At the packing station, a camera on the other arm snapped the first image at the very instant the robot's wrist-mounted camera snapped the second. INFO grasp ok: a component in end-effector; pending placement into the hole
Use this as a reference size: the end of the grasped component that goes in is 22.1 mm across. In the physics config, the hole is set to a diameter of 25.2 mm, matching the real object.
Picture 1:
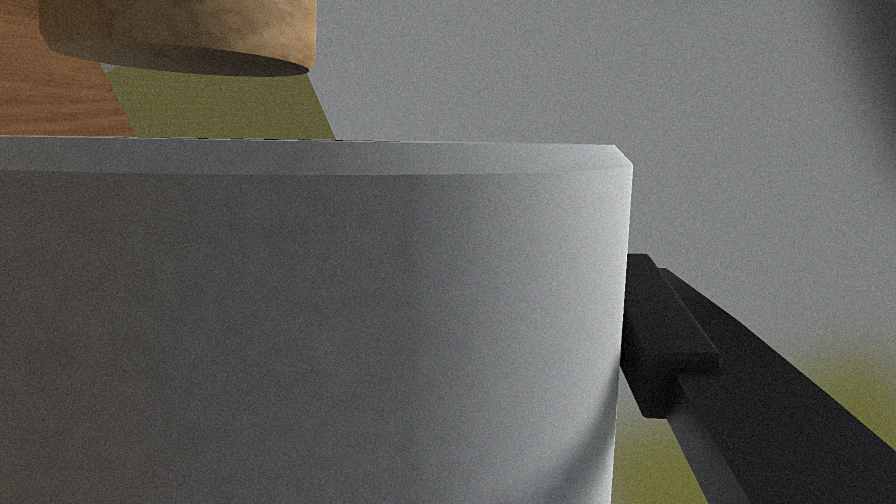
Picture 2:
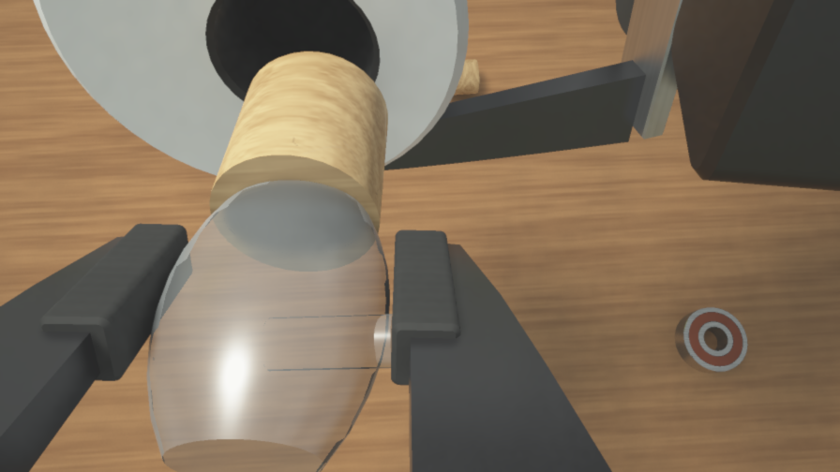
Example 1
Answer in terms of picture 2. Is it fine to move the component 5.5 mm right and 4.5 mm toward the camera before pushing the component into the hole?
No. That move goes the wrong way. Move the component 5.5 mm left and 4.5 mm toward the camera. Then guide it straight in.
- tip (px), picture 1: [188, 62]
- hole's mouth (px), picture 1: [271, 139]
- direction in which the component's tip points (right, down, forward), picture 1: [-0.04, 0.99, 0.16]
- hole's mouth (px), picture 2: [294, 54]
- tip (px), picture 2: [319, 111]
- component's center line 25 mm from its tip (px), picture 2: [294, 225]
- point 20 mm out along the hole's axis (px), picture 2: [274, 136]
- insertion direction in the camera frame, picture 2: [-0.01, -0.76, 0.65]
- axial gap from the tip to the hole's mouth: 6.7 mm
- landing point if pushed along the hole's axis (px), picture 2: [323, 86]
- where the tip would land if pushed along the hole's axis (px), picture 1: [192, 138]
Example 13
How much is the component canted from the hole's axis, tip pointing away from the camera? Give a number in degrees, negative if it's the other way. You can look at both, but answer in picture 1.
0
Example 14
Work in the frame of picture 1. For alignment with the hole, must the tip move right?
yes
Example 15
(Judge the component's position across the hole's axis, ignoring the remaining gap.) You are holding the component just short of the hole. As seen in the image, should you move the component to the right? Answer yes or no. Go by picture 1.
Yes
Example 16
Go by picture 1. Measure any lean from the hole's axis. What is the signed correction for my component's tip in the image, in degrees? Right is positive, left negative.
2°
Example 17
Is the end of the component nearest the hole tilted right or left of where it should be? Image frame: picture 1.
left
